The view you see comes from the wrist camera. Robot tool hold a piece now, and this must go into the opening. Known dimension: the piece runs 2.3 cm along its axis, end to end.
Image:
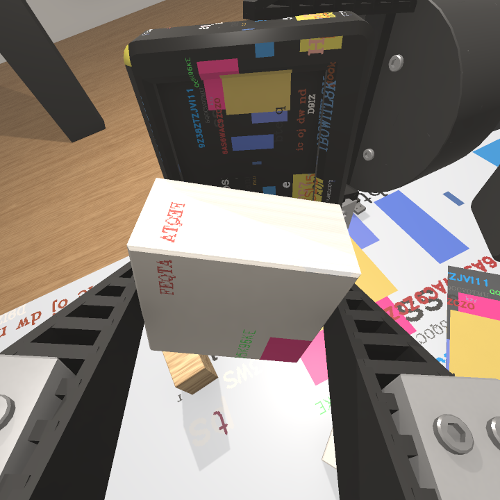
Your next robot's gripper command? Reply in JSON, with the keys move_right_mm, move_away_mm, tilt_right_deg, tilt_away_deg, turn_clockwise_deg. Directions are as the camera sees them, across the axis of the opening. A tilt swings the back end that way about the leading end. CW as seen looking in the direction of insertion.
{"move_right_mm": 0.4, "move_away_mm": -16.4, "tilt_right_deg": 0, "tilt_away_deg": 0, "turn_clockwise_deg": -14}
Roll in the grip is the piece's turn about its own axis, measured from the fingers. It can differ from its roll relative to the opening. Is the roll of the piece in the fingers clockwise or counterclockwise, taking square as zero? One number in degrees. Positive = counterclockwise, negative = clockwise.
-5.3
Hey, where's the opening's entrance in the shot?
x=245, y=160
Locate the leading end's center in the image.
x=238, y=251
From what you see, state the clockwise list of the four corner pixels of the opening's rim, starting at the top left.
x=151, y=86, x=328, y=72, x=313, y=213, x=190, y=219
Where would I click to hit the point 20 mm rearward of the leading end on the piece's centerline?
x=235, y=309
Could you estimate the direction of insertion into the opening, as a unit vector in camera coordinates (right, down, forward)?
[0.02, -0.73, 0.68]
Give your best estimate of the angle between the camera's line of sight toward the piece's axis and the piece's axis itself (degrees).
47.5°
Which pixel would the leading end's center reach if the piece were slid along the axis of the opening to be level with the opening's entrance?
x=242, y=201
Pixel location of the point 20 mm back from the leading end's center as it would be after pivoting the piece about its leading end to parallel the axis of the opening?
x=235, y=309
